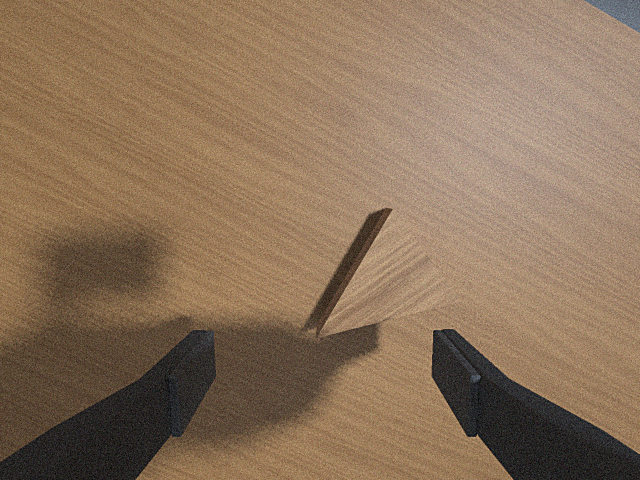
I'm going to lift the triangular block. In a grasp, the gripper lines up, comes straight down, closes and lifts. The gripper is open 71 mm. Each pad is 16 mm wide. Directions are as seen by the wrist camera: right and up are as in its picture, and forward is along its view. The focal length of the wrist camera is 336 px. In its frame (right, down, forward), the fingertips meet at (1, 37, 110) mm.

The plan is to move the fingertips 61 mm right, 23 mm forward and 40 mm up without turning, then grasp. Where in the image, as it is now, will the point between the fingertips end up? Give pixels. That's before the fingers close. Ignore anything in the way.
(475, 233)

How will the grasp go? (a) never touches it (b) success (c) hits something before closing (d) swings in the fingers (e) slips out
c

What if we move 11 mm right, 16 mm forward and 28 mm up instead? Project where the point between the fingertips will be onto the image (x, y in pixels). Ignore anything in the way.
(351, 264)
